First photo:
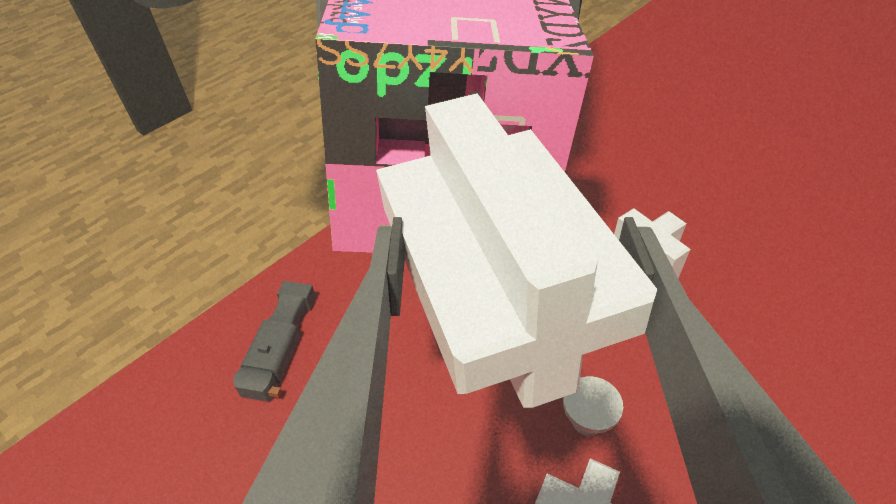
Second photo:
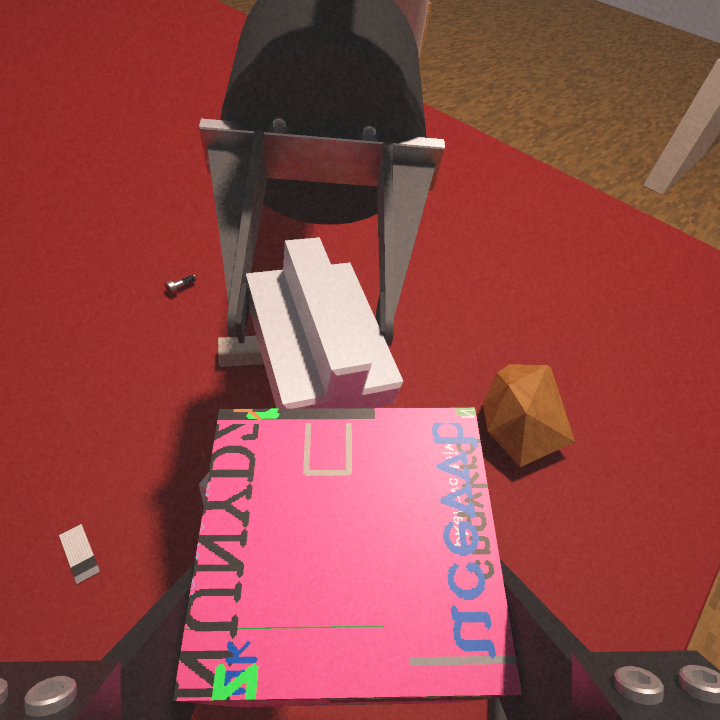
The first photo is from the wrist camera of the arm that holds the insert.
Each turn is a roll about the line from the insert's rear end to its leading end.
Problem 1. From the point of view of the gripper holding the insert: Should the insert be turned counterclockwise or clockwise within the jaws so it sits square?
clockwise
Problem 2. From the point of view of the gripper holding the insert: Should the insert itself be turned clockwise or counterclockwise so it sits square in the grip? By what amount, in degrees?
clockwise, 4 degrees
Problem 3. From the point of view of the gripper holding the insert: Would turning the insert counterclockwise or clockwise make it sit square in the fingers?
clockwise
